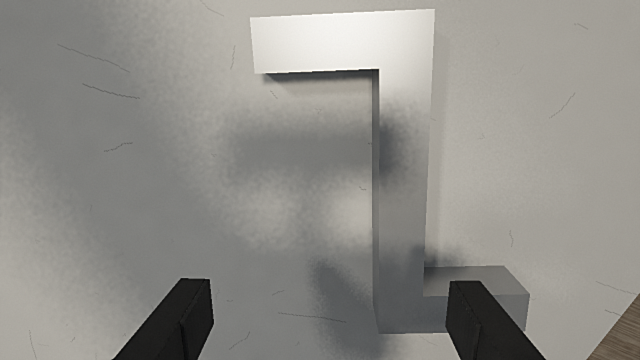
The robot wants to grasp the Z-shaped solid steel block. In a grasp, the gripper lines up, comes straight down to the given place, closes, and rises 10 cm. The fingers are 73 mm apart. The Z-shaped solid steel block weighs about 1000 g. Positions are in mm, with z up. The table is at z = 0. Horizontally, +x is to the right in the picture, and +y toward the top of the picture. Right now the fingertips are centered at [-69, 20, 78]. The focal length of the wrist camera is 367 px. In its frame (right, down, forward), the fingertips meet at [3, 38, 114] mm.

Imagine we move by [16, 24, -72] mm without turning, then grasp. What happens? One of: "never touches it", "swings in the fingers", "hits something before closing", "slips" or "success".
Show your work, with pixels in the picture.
Open fingertips: [287, 170] and [440, 170]
Their height above the table: 6 mm
Way in: clear.
The fingers overlap it by 20 mm from their tips.
Width at the pads: 20 mm
Once gripped, the pads press on it head-on.
Weight: about 1000 g
Center of mass: [397, 183], 4 mm horizontally from the middle of where it's gripped
The pads can hold that.
Answer: success

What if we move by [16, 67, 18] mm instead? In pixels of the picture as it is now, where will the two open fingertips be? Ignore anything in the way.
[233, 80] and [580, 78]

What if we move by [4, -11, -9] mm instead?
[235, 314] and [448, 316]
